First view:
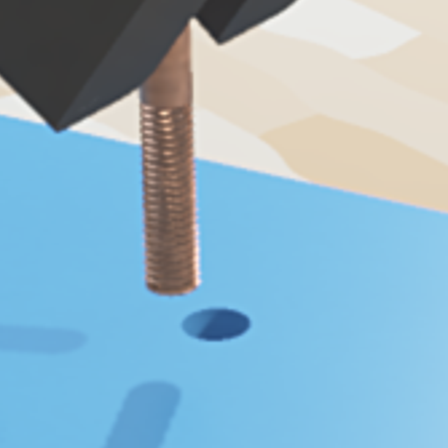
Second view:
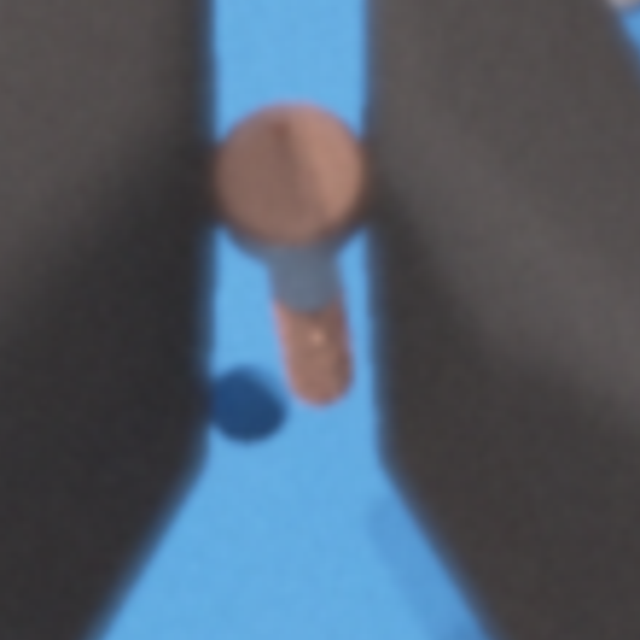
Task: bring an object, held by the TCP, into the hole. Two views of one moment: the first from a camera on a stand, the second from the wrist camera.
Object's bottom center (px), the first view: (172, 286)
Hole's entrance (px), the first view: (216, 324)
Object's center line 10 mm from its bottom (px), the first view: (166, 115)
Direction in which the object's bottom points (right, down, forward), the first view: [0.05, 0.95, 0.30]
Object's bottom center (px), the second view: (321, 376)
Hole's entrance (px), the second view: (247, 404)
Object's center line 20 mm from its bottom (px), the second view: (290, 180)
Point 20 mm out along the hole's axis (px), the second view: (237, 204)
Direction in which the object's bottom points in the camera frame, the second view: [0.05, 0.48, 0.87]
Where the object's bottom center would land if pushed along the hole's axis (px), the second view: (320, 408)
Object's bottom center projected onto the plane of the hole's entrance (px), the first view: (175, 346)
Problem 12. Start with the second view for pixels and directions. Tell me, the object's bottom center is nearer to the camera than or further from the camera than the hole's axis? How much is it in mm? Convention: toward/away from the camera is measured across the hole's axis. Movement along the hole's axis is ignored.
Nearer, 0.2 mm
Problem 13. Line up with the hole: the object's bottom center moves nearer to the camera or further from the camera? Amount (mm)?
Further, 0.2 mm
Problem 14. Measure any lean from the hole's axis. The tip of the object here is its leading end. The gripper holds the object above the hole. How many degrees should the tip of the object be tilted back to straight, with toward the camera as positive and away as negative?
+2°
